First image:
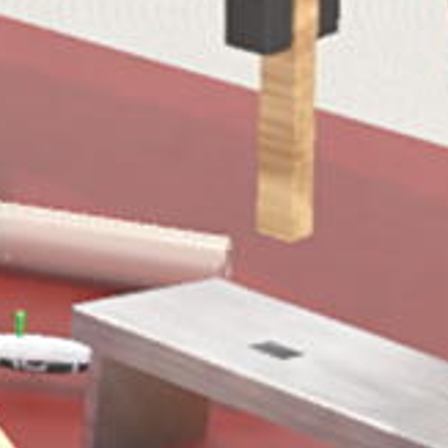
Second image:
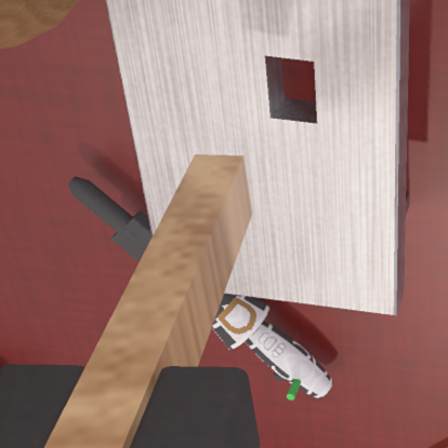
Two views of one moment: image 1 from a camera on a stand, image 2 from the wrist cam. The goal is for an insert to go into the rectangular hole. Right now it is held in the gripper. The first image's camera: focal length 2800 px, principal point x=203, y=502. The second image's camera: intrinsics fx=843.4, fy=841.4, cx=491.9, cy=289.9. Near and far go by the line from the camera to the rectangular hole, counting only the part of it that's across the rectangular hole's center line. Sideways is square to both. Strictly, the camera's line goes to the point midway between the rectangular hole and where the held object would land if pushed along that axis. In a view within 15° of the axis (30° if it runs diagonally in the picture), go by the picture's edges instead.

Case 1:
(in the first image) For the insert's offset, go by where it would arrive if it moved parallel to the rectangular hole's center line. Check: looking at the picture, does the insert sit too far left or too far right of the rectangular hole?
Too far left
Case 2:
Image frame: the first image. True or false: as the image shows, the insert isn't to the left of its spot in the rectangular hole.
False
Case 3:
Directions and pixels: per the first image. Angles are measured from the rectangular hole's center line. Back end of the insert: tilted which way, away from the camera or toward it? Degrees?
Toward the camera, 6°
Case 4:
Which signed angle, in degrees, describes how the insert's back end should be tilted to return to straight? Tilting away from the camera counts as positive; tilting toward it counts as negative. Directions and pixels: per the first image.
+6°
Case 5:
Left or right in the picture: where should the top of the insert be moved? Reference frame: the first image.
Right
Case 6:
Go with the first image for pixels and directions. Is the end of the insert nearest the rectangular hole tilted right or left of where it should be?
right
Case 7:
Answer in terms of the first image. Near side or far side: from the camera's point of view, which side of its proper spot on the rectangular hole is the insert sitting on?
Far side
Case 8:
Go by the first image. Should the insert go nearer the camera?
Yes
